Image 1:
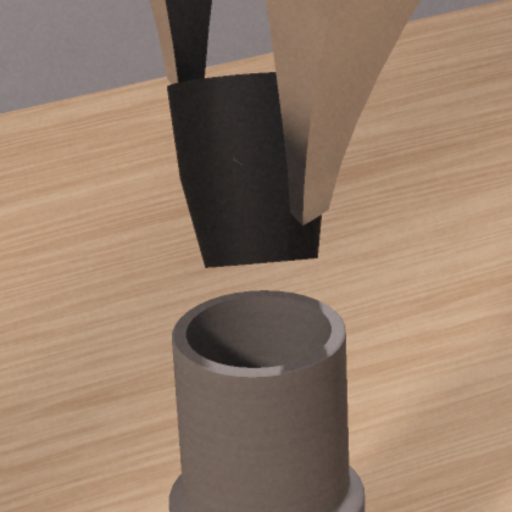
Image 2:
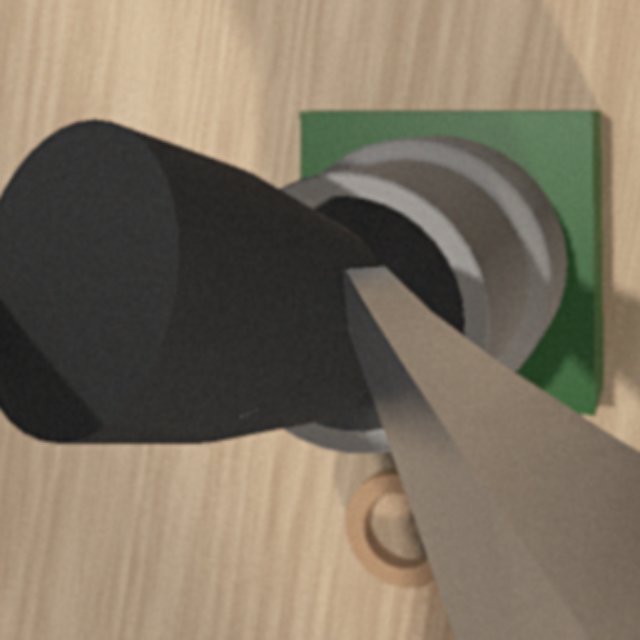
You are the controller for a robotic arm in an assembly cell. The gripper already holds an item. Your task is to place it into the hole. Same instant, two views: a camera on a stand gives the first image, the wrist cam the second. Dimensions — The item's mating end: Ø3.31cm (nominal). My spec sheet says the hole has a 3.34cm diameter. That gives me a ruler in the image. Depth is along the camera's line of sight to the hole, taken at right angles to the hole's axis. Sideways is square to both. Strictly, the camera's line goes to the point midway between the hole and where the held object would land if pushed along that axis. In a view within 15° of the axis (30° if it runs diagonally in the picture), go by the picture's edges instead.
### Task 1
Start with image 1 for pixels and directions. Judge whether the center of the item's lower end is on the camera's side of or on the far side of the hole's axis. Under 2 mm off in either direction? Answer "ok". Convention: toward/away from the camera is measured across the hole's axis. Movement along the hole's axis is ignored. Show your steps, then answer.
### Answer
Image 1: leading end at (261, 263), hole at (258, 331)
Image 2: leading end at (311, 320), hole at (345, 312)
Let g be the gap along the axis, d the offset away from image 1's camera, and s the offset to the right in image 1
s ≈ 1.4 mm
In image 1 it looks 15.3 mm out along the axis: 0.87 g + 0.49 d = 15.3
In image 2 it looks -1.4 mm across the axis (down is positive): -0.93 d - 0.38 s = -1.4
Solving: g = 17.1 mm, d = 0.9 mm
=> ok

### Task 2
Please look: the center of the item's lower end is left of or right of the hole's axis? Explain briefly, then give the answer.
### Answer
Leading end at (261, 263), hole at (258, 331)
Gap along the axis ≈ 17.0 mm
Pushed straight in, it lands at (264, 328)
Its miss has a component of 6.0 px right
Scale that way ≈ 4.36 px/mm
Offset = 6.0 / 4.36 = 1.4 mm
=> right

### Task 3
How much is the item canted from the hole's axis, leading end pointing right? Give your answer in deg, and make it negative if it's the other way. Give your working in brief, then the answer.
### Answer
Leading end at (261, 263)
30 mm back along its center line: (249, 129)
If it were straight, that would be at (255, 141)
The difference has a component of 5.9 px left
At about 4.52 px/mm, that's 5.9 / 4.52 = 1.3 mm
Its tail end leans asin(1.3 / 30) = 2° that way, so its leading end points right
=> 2

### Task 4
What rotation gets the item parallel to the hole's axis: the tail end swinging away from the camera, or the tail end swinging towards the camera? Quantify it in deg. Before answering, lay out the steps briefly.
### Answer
If it were straight, the item would be seen about 62° from end-on
It's seen about 90° from end-on
Its tail end leans 90 - 62 = 28° away from the camera, so its leading end points towards the camera
=> towards, 28°
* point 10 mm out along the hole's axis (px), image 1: (256, 292)
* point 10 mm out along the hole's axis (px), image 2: (326, 324)
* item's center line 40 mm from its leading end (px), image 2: (73, 277)
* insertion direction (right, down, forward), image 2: [0.41, 0.02, 0.91]
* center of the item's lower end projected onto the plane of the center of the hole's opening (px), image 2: (344, 301)

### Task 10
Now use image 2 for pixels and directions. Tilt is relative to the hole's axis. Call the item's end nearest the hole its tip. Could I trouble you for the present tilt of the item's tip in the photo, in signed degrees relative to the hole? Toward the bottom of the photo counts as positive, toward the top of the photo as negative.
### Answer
+25°

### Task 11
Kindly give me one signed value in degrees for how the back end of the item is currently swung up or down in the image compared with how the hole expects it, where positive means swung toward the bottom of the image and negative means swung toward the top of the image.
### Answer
-25°
